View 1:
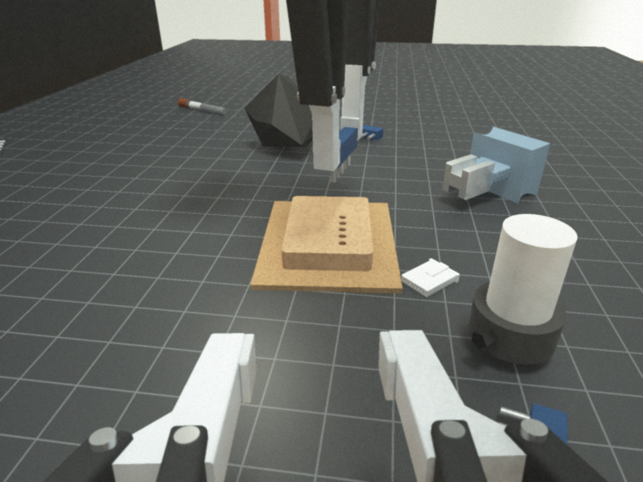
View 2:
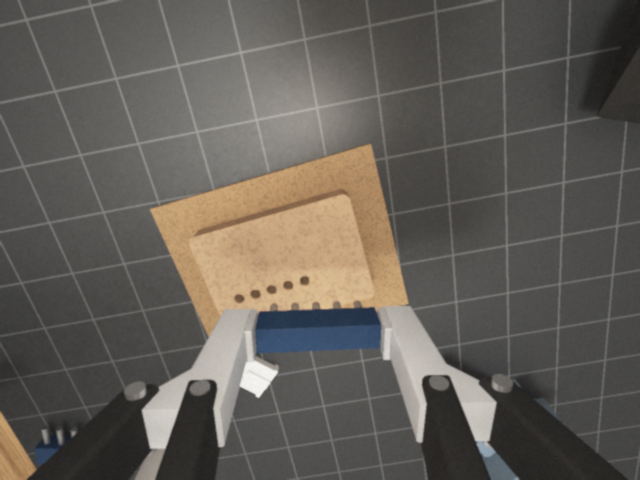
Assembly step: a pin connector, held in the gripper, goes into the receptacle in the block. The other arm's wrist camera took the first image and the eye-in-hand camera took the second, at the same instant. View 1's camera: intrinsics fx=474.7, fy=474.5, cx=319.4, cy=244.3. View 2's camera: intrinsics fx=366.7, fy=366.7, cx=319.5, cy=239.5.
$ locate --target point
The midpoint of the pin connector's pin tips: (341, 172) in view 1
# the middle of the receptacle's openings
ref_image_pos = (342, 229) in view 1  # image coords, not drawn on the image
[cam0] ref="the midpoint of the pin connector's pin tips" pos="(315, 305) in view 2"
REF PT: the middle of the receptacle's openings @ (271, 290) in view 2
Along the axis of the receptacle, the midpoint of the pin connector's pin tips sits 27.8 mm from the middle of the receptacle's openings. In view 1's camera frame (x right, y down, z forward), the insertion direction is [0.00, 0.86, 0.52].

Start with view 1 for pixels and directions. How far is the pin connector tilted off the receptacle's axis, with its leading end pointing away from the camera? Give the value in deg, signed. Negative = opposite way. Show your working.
If it were straight, the pin connector would be seen about 68° from end-on
It's seen about 70° from end-on
Its tail end leans 70 - 68 = 2° away from the camera, so its leading end points toward the camera
Answer: -2
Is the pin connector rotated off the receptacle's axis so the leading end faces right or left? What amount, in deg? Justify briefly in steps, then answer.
Leading end at (341, 172)
20 mm back along its center line: (341, 140)
If it were straight, that would be at (341, 141)
The difference has a component of 0.1 px right
At about 1.69 px/mm, that's 0.1 / 1.69 = 0.1 mm
Its tail end leans asin(0.1 / 20) = 0° that way
Answer: 0 degrees
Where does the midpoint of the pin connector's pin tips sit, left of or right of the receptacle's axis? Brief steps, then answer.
Leading end at (341, 172), receptacle at (342, 229)
Gap along the axis ≈ 27.8 mm
Pushed straight in, it lands at (340, 212)
Its miss has a component of 2.9 px left
Scale that way ≈ 1.6 px/mm
Offset = 2.9 / 1.6 = 1.8 mm
Answer: Left
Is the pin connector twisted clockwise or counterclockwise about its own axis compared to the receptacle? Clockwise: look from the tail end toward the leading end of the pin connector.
Clockwise
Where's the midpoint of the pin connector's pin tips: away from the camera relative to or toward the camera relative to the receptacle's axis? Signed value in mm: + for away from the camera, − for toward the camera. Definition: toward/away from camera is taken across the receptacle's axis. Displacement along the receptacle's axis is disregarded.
+21.6
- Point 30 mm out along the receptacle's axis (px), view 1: (343, 183)
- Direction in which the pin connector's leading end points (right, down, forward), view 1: [0.00, 0.88, 0.48]
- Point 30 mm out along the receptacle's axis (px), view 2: (263, 326)
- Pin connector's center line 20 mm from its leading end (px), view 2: (318, 334)
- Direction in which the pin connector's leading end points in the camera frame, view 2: [-0.06, -0.33, 0.94]
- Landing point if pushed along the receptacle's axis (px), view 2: (315, 274)
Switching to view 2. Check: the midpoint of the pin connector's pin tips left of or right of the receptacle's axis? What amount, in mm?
Right, 19.1 mm
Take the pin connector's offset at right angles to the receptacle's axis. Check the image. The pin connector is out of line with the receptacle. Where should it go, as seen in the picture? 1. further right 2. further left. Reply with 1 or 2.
2
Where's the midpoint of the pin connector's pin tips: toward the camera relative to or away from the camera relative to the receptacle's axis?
Toward
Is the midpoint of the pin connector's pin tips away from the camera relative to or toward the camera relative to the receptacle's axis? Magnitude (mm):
Toward, 10.1 mm
